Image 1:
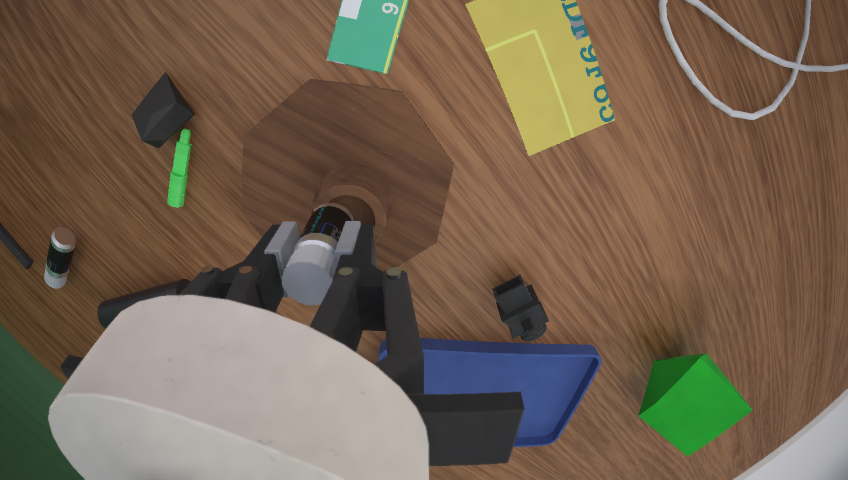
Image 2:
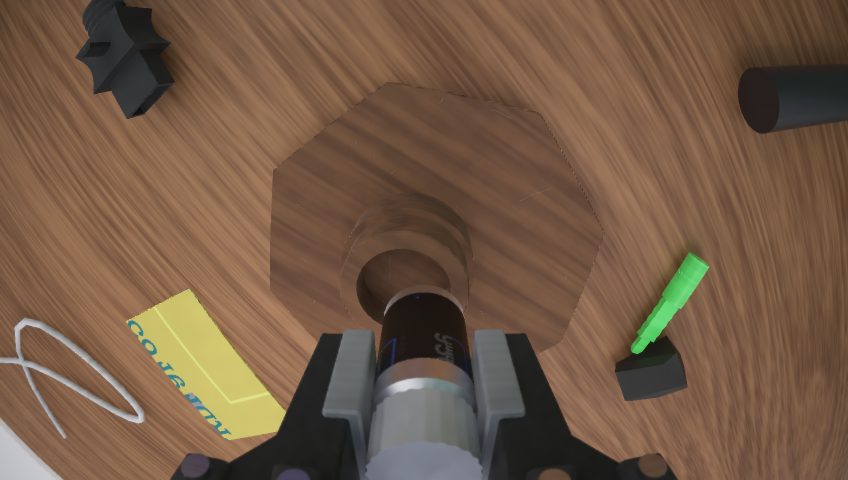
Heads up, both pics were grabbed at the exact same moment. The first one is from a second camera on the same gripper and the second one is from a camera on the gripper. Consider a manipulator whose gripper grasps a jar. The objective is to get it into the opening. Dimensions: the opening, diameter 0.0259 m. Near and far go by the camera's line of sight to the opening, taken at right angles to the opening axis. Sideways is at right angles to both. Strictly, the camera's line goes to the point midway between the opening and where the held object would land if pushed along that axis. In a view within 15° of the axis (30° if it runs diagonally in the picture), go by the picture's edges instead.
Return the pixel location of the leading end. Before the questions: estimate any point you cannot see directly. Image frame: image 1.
(333, 221)
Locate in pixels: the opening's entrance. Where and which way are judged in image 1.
(348, 220)
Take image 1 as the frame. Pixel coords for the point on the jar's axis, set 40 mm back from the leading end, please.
(313, 269)
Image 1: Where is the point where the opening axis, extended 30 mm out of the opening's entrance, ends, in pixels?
(339, 252)
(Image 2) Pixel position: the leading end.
(424, 315)
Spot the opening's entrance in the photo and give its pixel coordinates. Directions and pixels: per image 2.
(403, 292)
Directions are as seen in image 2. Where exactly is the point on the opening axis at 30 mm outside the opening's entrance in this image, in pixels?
(391, 366)
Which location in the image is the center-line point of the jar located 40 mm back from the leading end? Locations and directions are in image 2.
(424, 435)
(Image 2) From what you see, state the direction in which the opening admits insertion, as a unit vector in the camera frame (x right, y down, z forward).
[0.04, -0.41, 0.91]
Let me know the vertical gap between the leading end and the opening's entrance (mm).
6.5 mm
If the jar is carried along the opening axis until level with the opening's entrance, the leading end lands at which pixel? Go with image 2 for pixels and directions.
(425, 301)
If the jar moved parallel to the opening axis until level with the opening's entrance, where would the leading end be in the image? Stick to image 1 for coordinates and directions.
(335, 215)
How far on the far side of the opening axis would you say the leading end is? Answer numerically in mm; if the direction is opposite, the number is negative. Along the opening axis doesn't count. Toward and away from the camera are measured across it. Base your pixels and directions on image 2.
+2.2
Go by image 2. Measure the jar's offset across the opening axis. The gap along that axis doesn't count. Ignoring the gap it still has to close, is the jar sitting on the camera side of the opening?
No
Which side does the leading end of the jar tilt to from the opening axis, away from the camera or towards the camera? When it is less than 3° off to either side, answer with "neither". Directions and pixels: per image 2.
neither
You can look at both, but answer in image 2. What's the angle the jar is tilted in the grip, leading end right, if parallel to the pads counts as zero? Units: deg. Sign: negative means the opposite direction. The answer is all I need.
0
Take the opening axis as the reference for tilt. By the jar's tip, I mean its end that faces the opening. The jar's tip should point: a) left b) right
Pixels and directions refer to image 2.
b
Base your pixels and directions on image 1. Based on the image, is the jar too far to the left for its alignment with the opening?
Yes
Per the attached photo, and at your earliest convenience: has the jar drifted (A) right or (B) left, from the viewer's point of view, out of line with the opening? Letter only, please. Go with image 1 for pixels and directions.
B
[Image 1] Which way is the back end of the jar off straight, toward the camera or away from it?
Away from the camera, by 2°.
